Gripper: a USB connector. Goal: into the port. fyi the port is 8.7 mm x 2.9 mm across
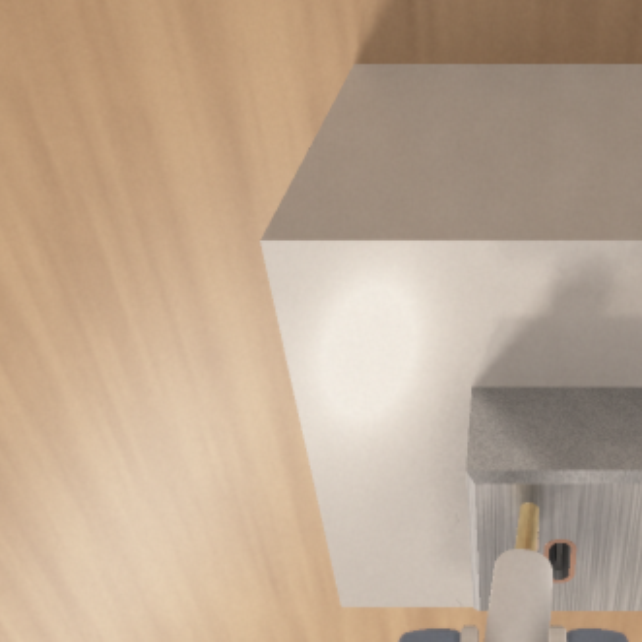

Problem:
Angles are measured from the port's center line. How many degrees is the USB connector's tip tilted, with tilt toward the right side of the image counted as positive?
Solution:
6°
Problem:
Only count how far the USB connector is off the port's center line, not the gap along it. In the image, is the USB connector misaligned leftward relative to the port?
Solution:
Yes
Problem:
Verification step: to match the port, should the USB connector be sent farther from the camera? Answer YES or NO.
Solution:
YES
